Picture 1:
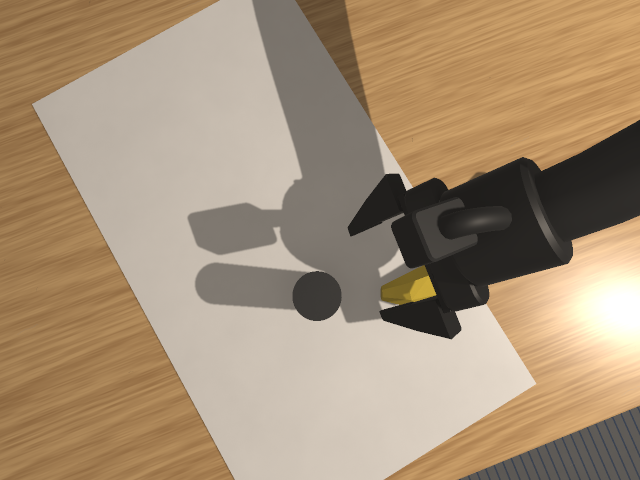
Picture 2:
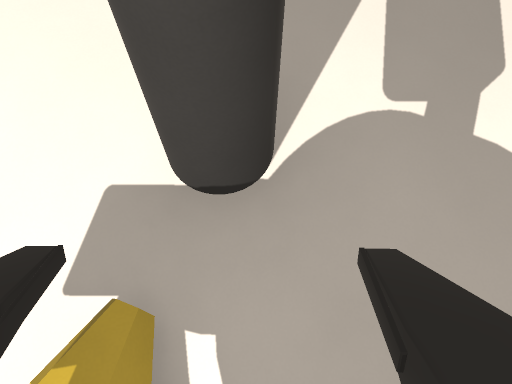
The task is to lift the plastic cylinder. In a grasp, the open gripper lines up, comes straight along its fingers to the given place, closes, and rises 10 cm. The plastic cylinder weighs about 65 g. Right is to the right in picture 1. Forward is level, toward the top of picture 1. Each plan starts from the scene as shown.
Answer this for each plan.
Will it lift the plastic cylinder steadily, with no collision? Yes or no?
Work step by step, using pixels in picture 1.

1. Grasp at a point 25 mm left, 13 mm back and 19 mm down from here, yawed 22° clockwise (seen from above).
Open fingertips: (334, 326) and (335, 251)
Their height above the table: 6 mm
Way in: clear.
The fingers overlap it by 5 mm from their tips.
They only catch its edge, so the first finger pushes it aside.
Answer: No

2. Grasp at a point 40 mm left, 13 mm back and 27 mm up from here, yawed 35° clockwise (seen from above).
Open fingertips: (305, 332) and (326, 248)
Their height above the table: 52 mm
Way in: clear.
The fingers overlap it by 26 mm from their tips.
Width at the pads: 33 mm
Once gripped, the pads press on it head-on.
Weight: about 65 g
Center of mass: (317, 293)
The pads can hold that.
Answer: Yes
